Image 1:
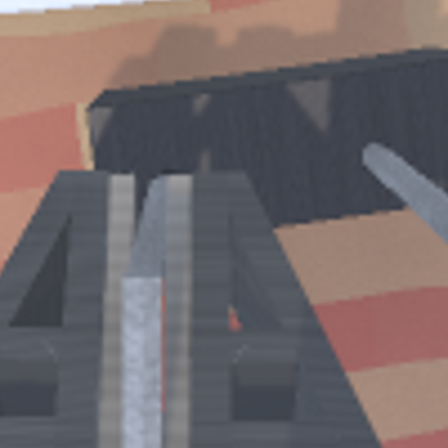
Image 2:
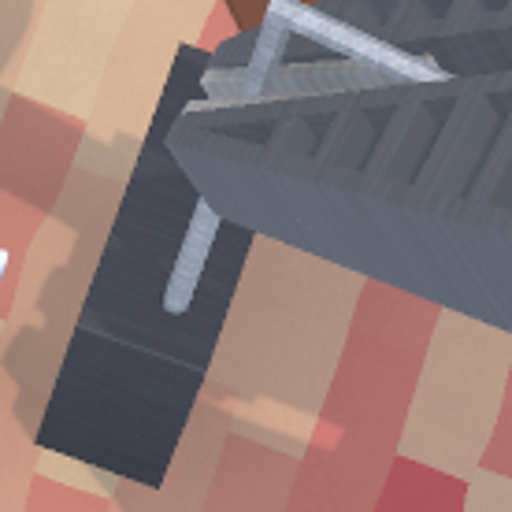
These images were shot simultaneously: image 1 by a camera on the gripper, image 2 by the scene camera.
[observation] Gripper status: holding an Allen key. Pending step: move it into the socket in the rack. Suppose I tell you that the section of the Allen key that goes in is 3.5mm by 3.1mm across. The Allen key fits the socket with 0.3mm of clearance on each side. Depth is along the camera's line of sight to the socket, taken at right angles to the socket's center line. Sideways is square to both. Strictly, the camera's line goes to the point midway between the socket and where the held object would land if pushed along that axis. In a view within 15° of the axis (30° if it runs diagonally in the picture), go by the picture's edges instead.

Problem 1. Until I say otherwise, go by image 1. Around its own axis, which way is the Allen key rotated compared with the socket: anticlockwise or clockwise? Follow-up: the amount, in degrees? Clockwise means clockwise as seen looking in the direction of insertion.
Unclear from this view: somewhere between 17 degrees clockwise and 21 degrees anticlockwise. I'd look again from closer, or from another side.

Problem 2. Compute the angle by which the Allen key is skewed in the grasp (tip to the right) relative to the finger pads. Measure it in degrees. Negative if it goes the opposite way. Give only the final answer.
0

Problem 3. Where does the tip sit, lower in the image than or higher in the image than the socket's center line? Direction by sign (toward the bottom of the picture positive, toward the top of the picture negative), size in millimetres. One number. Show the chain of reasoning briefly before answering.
Tip at [162, 188], socket at [169, 185]
Gap along the axis ≈ 0.2 mm
Pushed straight in, it lands at [162, 187]
Its miss has a component of 2.9 px toward the bottom of the picture
Scale that way ≈ 7.59 px/mm
Offset = 2.9 / 7.59 = 0.4 mm
Final answer: +0.4

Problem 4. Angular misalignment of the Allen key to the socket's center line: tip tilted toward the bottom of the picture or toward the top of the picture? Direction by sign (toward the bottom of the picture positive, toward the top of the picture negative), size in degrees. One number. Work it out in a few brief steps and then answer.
Tip at [162, 188]
50 mm back along its center line: [150, 250]
If it were straight, that would be at [150, 254]
The difference has a component of 3.6 px toward the top of the picture
At about 10.17 px/mm, that's 3.6 / 10.17 = 0.4 mm
Its rear end leans asin(0.4 / 50) = 0° that way
Final answer: 0

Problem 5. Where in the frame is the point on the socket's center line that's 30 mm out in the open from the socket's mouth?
[163, 219]

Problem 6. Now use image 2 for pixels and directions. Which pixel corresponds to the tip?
[174, 304]

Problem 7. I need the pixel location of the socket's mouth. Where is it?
[174, 299]

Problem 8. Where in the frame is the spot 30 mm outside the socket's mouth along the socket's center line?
[218, 185]

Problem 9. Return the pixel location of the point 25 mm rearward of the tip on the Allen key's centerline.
[209, 209]

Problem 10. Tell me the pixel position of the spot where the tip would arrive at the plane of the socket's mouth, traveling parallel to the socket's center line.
[174, 305]
